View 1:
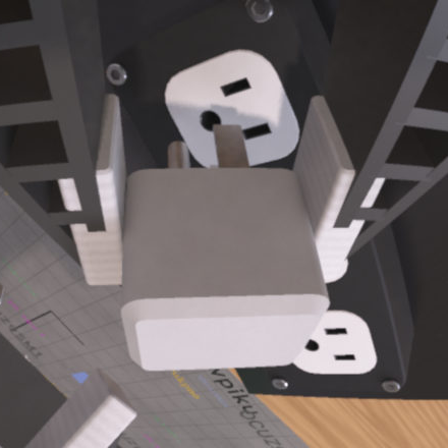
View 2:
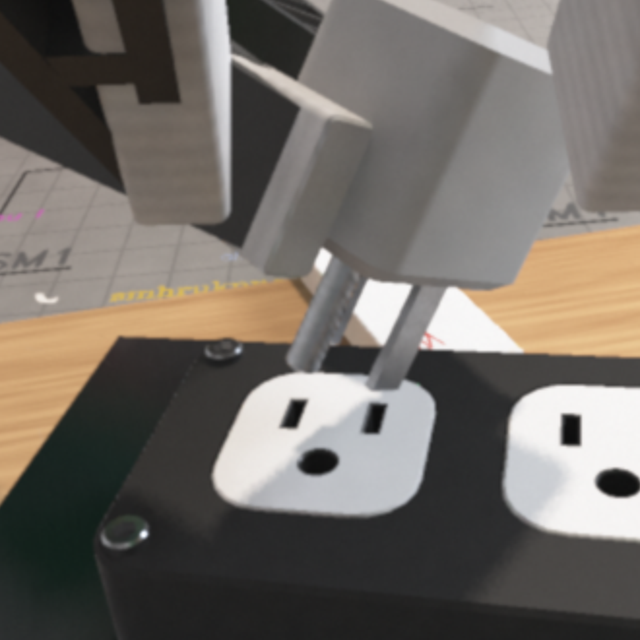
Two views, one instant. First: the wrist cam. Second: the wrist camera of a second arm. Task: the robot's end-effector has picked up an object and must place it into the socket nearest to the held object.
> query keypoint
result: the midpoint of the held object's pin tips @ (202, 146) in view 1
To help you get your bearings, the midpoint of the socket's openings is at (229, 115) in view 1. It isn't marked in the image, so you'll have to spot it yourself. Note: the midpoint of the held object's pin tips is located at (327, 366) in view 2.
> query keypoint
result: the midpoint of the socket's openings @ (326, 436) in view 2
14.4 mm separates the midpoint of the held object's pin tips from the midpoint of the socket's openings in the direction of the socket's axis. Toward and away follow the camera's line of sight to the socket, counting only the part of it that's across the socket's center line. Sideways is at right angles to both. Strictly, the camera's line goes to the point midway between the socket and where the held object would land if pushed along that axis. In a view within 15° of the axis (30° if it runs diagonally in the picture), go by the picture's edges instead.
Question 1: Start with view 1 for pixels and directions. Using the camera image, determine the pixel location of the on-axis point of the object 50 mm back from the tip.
(223, 340)
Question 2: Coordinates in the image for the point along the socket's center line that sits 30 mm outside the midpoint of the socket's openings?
(177, 166)
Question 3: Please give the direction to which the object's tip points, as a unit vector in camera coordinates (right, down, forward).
[-0.03, -0.87, 0.49]
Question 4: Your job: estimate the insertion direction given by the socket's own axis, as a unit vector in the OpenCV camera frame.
[0.45, -0.67, 0.60]
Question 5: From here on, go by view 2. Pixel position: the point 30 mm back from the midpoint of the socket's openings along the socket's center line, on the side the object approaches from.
(305, 261)
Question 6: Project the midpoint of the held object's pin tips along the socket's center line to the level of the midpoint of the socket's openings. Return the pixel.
(336, 447)
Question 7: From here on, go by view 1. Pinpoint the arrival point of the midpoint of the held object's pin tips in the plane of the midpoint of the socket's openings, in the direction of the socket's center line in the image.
(225, 124)
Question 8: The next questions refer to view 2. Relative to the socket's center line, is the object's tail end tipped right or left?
Right
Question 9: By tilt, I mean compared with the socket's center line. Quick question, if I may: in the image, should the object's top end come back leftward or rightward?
It should come back 29.3° leftward.
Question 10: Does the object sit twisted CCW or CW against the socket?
It sits twisted 33.4° CW.
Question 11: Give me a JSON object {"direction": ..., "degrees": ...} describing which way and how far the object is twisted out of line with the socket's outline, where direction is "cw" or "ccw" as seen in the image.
{"direction": "cw", "degrees": 33.4}
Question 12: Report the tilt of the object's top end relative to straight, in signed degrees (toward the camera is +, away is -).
-10.6°
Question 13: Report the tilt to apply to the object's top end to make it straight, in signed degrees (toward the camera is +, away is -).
+10.6°
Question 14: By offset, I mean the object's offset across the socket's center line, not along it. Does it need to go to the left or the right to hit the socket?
left
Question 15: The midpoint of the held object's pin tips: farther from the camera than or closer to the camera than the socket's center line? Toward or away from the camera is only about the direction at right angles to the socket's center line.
Closer
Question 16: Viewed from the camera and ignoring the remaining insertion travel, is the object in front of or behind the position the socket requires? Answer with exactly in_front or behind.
in_front
